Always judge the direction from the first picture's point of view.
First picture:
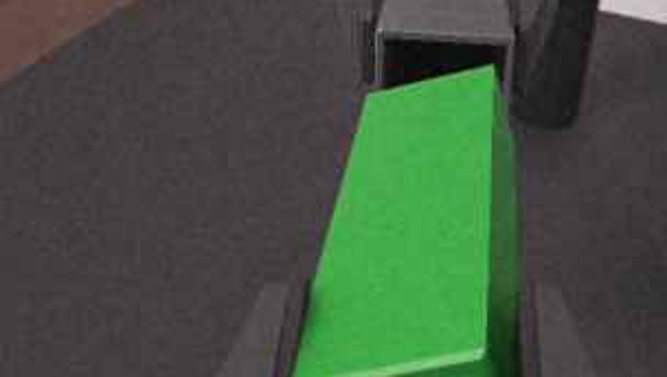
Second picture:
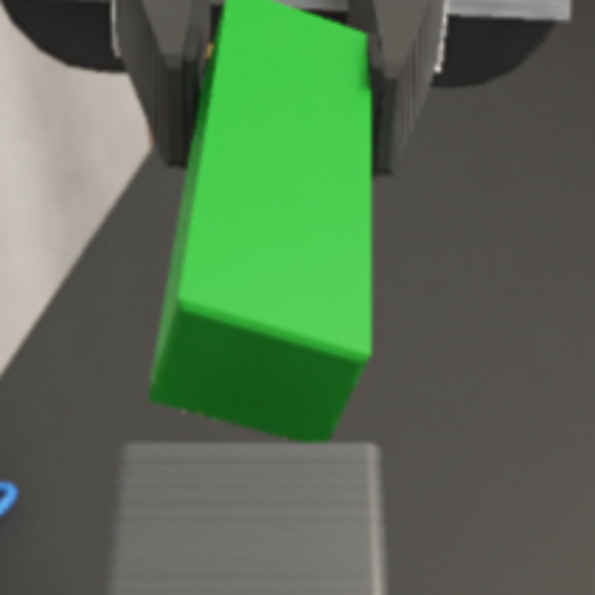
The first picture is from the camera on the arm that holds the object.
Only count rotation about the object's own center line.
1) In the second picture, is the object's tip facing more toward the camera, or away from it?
toward
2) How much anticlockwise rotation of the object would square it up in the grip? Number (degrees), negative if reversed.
-16
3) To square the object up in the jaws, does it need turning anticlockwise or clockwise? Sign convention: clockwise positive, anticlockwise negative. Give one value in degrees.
+16
